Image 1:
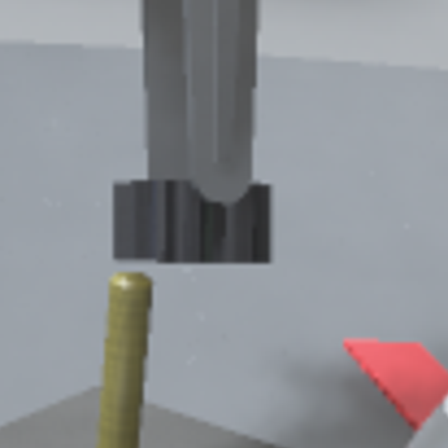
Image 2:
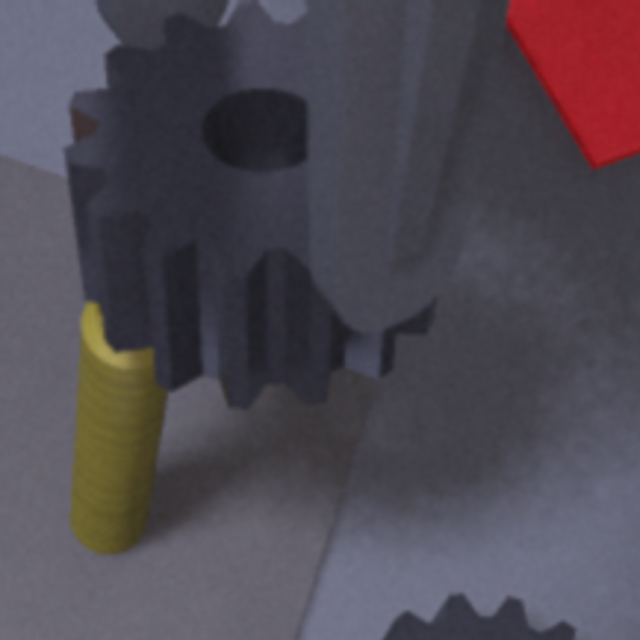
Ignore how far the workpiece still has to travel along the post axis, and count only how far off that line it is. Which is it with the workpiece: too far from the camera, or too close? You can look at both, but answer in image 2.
Too far from the camera, 5.4 mm.

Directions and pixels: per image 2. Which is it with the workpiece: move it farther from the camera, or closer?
Move it closer to the camera, 5.4 mm.

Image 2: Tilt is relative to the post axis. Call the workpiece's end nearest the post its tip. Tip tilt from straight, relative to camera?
11° toward the camera.

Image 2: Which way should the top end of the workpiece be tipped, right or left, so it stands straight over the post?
It should be tipped right.

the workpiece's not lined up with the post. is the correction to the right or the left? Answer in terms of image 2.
to the left

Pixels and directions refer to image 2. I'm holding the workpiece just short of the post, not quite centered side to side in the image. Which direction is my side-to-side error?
Rightward.
